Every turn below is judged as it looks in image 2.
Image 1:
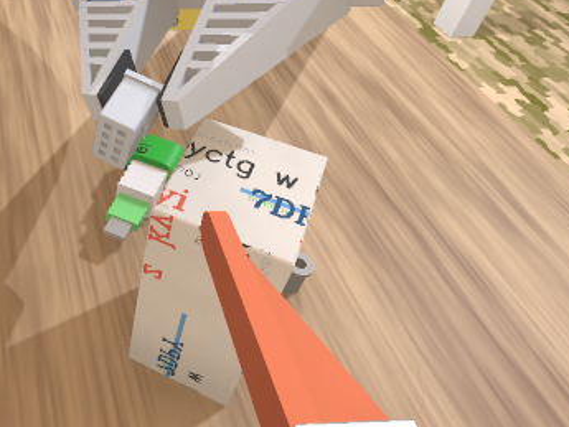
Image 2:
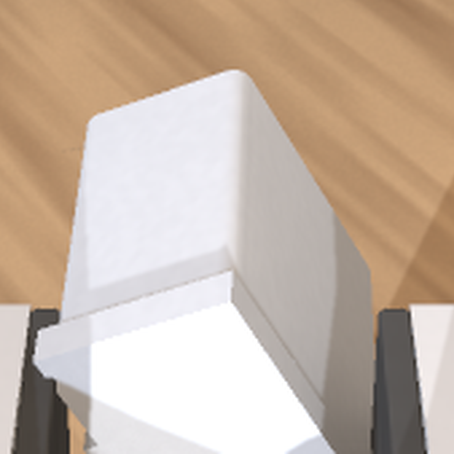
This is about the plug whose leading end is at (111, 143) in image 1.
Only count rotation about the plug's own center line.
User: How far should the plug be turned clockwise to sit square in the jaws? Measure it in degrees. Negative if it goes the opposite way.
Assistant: 25.9
